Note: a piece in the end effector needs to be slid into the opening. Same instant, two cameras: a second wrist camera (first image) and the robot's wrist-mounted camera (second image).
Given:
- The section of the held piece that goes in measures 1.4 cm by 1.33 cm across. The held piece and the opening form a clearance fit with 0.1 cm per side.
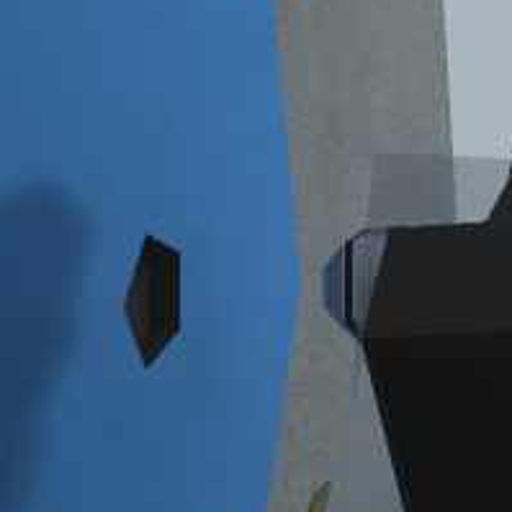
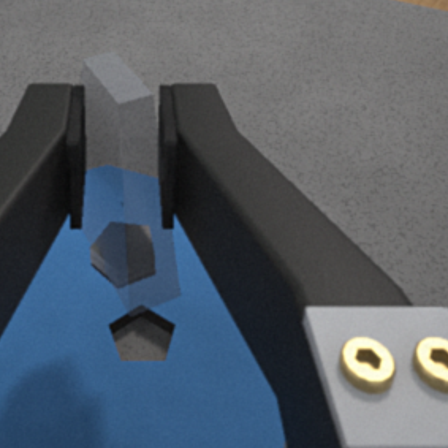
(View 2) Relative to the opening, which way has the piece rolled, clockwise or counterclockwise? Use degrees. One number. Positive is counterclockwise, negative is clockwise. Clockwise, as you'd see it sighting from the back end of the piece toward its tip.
24

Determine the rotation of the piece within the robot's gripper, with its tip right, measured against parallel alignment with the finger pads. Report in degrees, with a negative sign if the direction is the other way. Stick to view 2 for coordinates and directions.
2

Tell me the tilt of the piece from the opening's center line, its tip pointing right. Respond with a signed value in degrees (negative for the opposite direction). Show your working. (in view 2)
Tip at (125, 273)
50 mm back along its center line: (115, 76)
If it were straight, that would be at (126, 75)
The difference has a component of 10.4 px left
At about 5.34 px/mm, that's 10.4 / 5.34 = 1.9 mm
Its back end leans asin(1.9 / 50) = 2° that way, so its tip points right
Final answer: 2

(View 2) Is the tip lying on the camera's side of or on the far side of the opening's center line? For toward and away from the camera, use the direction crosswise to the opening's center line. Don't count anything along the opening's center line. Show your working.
View 2: tip at (125, 273), opening at (142, 334)
View 1: tip at (330, 288), opening at (155, 298)
Let g be the gap along the axis, d the offset away from view 2's camera, and s the offset to the right in view 2
s ≈ -3.9 mm
In view 2 it looks 11.6 mm out along the axis: 0.63 g + 0.78 d + 0.01 s = 11.6
In view 1 it looks 19.5 mm out along the axis: 0.91 g + 0.32 d + 0.28 s = 19.5
Solving: g = 24.3 mm, d = -4.7 mm
Final answer: Camera's side

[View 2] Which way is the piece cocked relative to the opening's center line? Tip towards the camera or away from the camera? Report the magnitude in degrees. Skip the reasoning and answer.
0°
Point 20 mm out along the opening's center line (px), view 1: (310, 288)
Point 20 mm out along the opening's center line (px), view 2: (143, 272)
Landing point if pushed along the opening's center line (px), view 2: (125, 351)
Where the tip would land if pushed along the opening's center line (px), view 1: (132, 300)
